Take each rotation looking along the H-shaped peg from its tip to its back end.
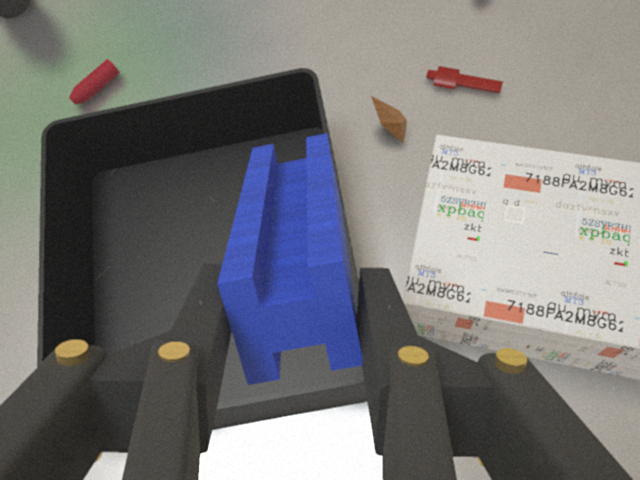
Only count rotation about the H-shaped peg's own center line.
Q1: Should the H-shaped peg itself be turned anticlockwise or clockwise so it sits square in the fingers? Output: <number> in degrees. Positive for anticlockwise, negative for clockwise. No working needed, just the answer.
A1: +13
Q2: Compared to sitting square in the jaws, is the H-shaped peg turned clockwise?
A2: yes
